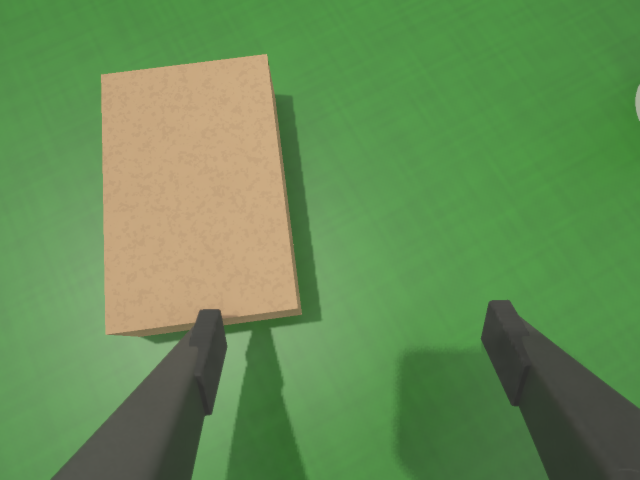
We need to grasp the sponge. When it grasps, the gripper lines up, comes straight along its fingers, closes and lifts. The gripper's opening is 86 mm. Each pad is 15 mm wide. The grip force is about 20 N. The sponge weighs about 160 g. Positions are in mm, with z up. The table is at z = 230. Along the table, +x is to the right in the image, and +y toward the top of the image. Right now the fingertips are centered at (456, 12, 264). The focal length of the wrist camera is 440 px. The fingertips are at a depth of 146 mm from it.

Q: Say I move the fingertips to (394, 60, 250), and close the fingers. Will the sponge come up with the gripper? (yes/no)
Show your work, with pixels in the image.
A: Open fingertips: (80, 206) and (300, 199)
Their height above the table: 20 mm
Way in: clear.
The fingers overlap it by 20 mm from their tips.
Width at the pads: 68 mm
Once gripped, the pads press on it head-on.
Weight: about 160 g
Center of mass: (202, 196)
The pads can hold that.
Answer: yes

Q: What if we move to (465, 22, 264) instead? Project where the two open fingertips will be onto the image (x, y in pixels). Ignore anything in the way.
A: (251, 297) and (507, 289)

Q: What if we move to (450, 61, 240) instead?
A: (229, 208) and (437, 202)

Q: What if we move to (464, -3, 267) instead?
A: (244, 375) and (516, 366)

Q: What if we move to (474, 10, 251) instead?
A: (281, 334) and (520, 327)

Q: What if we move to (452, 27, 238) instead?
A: (231, 292) and (446, 285)

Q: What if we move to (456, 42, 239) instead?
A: (241, 256) and (454, 249)
